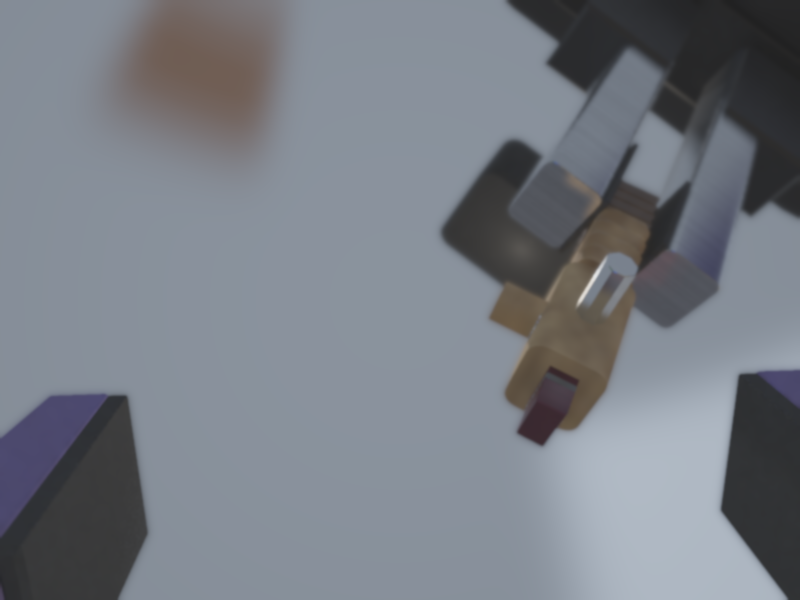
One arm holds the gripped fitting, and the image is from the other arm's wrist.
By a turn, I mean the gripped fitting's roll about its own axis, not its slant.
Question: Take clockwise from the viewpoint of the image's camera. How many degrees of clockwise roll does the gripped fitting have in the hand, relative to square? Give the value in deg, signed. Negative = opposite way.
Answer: -12.2
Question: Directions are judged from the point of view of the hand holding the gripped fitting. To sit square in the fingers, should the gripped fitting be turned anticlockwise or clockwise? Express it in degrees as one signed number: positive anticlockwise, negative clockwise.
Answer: 12.2
